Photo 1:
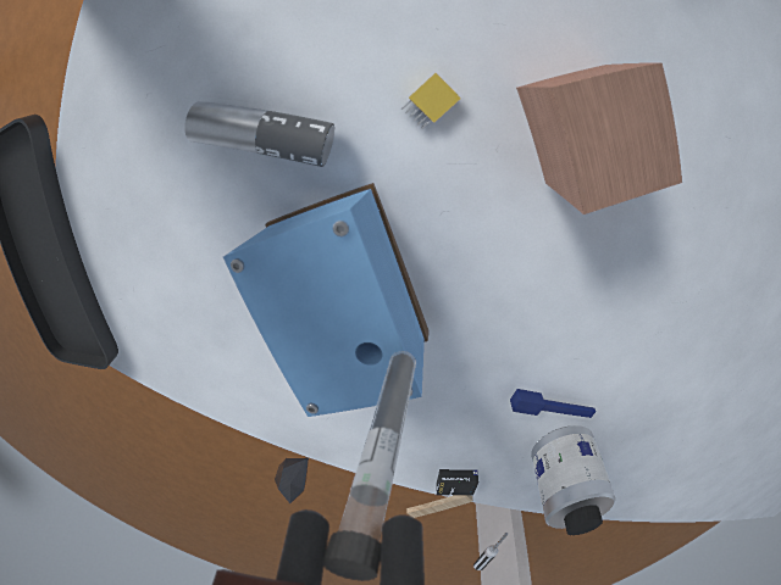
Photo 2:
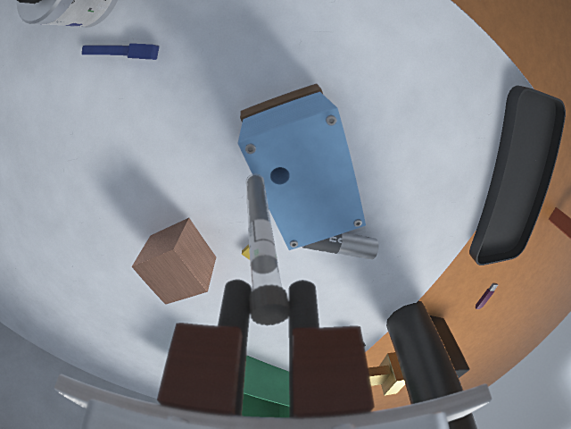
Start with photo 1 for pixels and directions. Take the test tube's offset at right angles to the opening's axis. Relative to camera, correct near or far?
Far
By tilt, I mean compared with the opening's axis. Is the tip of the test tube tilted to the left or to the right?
The tip is tilted to the right.
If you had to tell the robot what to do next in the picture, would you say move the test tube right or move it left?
I'd say move it left.
